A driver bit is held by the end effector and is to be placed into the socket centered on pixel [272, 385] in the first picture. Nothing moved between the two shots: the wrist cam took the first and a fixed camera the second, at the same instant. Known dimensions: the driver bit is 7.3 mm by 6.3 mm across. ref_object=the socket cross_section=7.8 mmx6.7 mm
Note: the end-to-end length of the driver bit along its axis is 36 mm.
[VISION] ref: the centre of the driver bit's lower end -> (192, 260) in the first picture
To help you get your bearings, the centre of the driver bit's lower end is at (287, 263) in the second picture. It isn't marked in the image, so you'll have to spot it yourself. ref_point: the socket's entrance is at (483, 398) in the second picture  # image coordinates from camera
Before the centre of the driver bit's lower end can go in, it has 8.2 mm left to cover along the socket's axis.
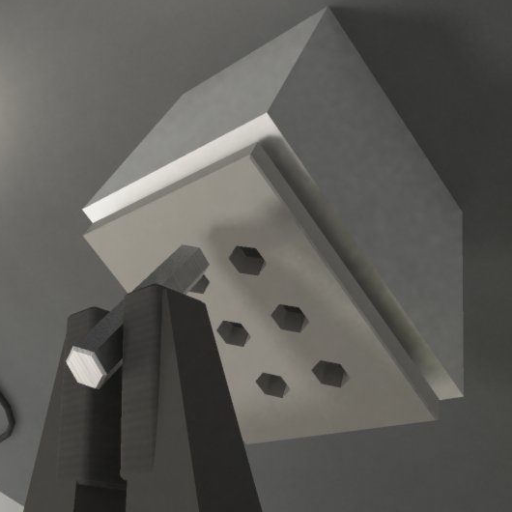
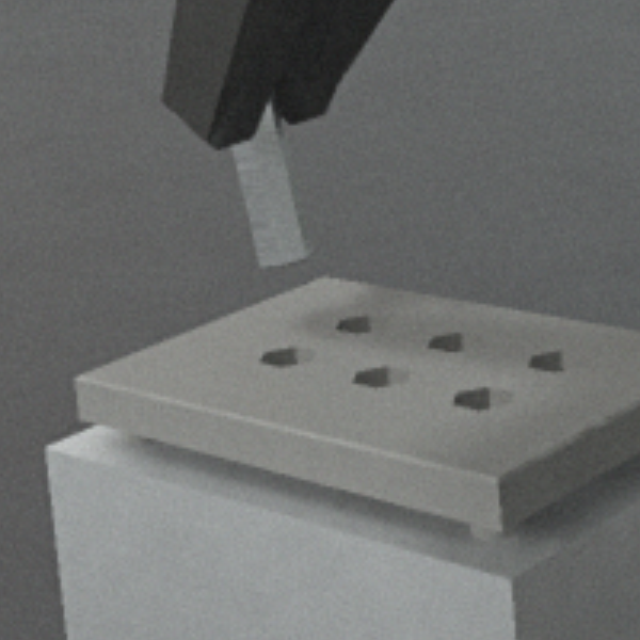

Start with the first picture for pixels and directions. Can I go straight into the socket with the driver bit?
No. Swing the driver bit's back end 8 degrees right and 8 degrees away from the camera, pivoting on its leading end. Move the driver bit 23.7 mm right and 32.2 mm away from the camera. Then slide it straight in.
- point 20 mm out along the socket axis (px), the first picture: (248, 463)
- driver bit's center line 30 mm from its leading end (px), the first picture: (106, 346)
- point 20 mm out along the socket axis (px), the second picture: (469, 227)
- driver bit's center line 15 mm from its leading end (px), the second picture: (260, 149)
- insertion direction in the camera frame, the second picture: [0.10, 0.99, 0.12]
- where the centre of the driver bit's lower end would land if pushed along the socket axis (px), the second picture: (293, 324)
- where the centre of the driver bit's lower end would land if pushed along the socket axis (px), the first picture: (206, 235)

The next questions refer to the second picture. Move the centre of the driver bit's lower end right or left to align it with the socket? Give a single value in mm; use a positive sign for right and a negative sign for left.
22.1

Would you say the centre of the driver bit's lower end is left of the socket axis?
yes
